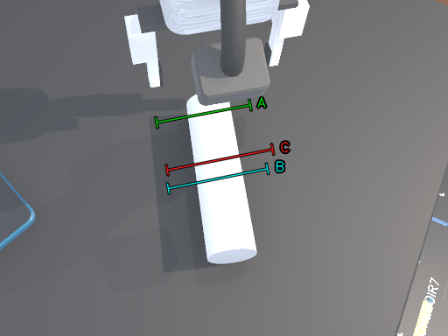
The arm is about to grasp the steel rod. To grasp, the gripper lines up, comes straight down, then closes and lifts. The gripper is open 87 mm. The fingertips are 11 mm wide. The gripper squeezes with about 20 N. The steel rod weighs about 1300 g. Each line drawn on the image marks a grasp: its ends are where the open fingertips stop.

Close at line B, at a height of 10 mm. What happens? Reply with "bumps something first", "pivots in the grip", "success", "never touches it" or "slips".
success
